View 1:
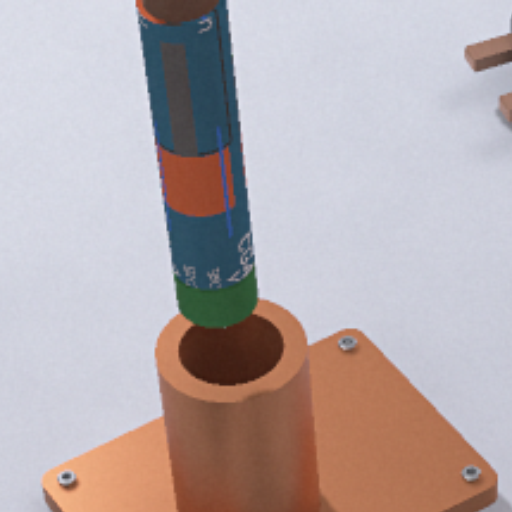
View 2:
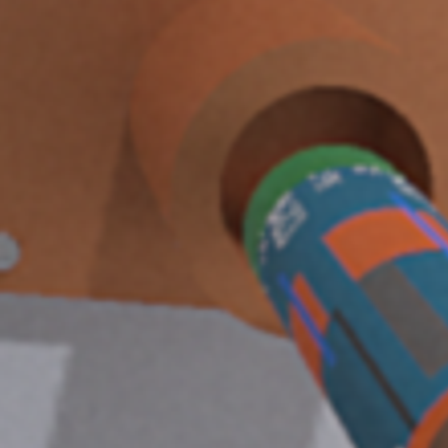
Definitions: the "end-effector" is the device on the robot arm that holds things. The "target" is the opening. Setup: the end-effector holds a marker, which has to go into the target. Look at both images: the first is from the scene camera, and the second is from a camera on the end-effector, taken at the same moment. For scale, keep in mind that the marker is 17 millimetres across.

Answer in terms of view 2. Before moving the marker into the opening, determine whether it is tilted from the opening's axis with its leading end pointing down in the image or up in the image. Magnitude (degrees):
0°
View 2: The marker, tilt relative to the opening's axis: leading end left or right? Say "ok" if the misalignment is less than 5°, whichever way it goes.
ok
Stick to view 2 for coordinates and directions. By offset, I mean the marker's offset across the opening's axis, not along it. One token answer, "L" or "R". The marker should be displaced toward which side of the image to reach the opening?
R
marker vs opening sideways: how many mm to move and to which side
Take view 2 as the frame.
2.4 mm, right
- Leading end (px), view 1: (218, 302)
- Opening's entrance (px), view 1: (231, 348)
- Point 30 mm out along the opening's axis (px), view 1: (219, 240)
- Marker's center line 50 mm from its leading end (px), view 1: (194, 111)
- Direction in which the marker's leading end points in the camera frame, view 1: [0.05, 0.63, 0.78]
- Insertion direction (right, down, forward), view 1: [0.05, 0.63, 0.78]
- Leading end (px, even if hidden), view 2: (329, 229)
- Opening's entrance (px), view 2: (327, 191)
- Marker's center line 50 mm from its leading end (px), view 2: (439, 370)
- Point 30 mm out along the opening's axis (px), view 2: (383, 257)
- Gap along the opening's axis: 14.9 mm
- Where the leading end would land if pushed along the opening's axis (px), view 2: (305, 198)
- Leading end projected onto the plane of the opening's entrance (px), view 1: (224, 354)
